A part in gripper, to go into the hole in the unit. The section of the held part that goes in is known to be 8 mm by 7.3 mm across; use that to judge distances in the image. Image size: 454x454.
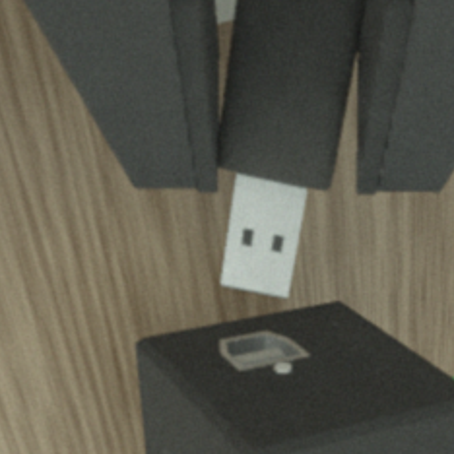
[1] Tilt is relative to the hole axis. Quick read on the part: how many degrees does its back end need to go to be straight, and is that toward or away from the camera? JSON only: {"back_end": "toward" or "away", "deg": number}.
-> {"back_end": "toward", "deg": 11}

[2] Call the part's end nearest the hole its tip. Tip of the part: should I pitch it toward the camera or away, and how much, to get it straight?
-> Away, 11°

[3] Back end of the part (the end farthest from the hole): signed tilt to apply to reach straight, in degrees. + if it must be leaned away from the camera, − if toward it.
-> -11°

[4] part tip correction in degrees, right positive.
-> 10

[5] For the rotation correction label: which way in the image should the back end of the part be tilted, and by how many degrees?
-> Left, 10°

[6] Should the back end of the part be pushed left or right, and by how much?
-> Left, 10°
